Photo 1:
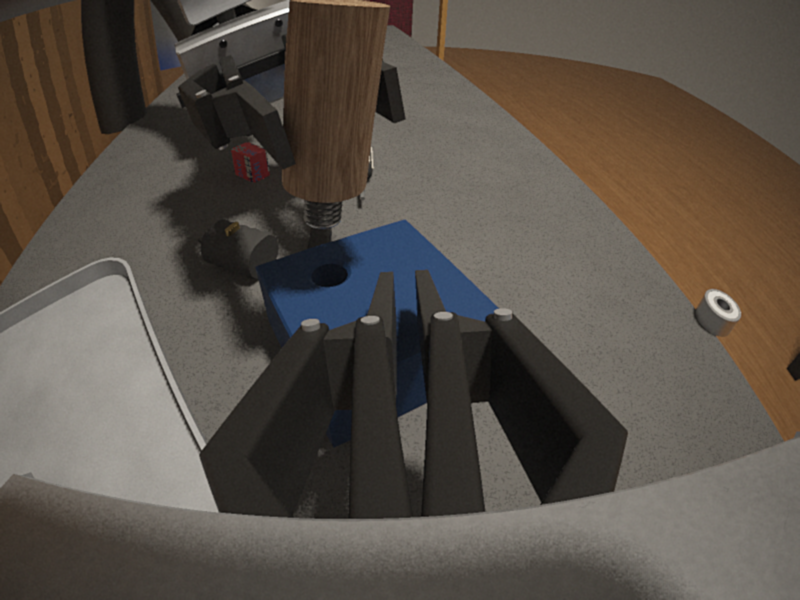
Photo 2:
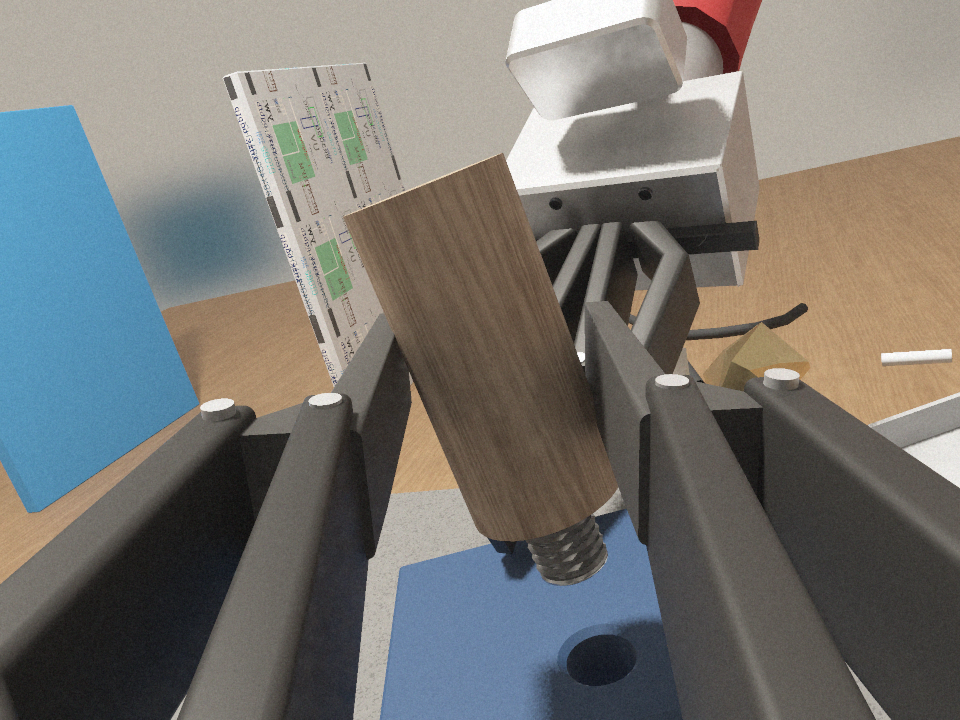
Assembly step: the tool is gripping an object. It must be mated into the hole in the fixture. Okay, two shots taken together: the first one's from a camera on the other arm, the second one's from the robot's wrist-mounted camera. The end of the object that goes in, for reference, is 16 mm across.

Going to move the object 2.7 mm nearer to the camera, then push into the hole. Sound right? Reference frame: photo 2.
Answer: No. That move goes the wrong way. Tilt the object's tail end 6° to the right and 3° nearer to the camera, pivoting on its leading end. Move the object 2.7 mm further from the camera. Then guide it straight in.
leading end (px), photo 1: [322, 218]
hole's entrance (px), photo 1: [329, 272]
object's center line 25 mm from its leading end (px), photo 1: [325, 164]
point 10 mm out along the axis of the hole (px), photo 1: [327, 254]
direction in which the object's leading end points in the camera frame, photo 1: [-0.15, 0.72, 0.68]
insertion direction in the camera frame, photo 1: [-0.03, 0.72, 0.69]
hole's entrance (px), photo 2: [599, 653]
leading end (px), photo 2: [574, 564]
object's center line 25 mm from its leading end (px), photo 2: [534, 464]
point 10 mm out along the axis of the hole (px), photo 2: [589, 618]
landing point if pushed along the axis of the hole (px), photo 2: [601, 661]
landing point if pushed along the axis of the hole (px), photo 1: [327, 268]
